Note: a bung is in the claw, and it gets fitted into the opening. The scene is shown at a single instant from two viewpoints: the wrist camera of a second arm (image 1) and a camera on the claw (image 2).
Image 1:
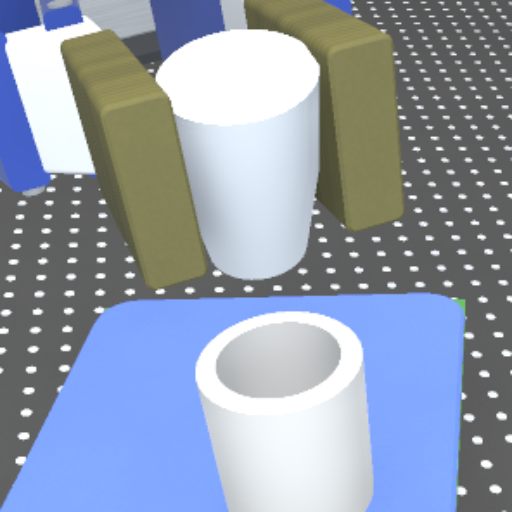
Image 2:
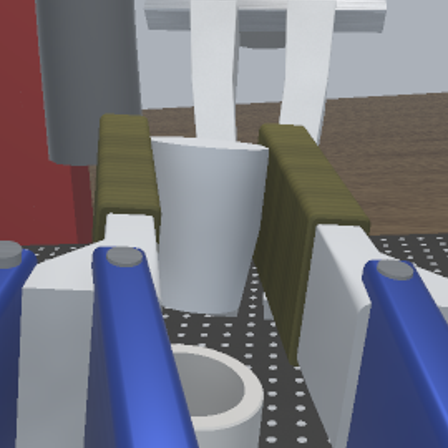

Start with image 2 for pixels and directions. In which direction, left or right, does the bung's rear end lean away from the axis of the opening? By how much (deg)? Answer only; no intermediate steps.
left, 1°
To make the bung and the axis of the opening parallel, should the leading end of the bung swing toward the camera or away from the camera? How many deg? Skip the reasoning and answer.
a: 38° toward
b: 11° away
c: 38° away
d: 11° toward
b
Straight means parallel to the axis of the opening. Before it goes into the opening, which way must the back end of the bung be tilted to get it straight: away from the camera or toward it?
The back end must be tilted 11° toward the camera.
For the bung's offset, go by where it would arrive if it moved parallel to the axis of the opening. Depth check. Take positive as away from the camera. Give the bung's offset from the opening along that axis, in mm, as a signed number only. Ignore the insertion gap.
-4.7
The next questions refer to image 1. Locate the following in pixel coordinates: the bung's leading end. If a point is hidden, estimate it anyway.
[257, 245]
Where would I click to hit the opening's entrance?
[277, 358]
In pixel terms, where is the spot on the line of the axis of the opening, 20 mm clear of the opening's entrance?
[261, 260]
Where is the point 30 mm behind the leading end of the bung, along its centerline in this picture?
[237, 78]
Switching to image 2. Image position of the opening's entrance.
[188, 382]
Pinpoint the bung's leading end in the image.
[195, 300]
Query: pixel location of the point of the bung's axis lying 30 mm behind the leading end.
[208, 145]
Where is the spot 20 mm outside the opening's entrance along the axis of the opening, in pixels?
[197, 291]
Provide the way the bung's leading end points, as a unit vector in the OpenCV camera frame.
[-0.08, 1.00, 0.00]
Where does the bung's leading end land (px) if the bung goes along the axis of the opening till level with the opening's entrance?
[186, 395]
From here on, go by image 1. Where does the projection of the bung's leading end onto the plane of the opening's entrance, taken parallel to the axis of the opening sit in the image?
[274, 343]
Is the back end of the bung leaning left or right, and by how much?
Right, 2°
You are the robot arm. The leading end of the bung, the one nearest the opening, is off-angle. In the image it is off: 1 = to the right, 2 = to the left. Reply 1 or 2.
2
